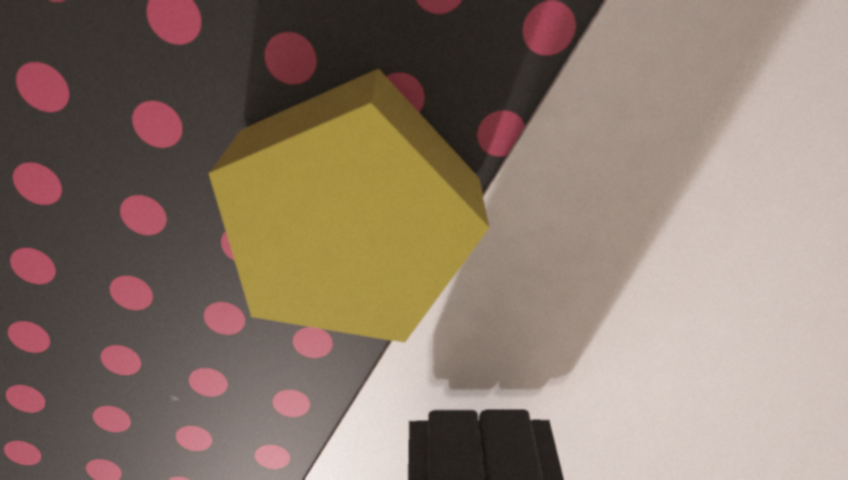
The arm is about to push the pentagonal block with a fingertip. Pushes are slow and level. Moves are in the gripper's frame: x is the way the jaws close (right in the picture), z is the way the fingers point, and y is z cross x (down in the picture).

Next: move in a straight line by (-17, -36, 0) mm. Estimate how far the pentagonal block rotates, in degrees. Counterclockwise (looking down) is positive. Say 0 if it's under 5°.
0
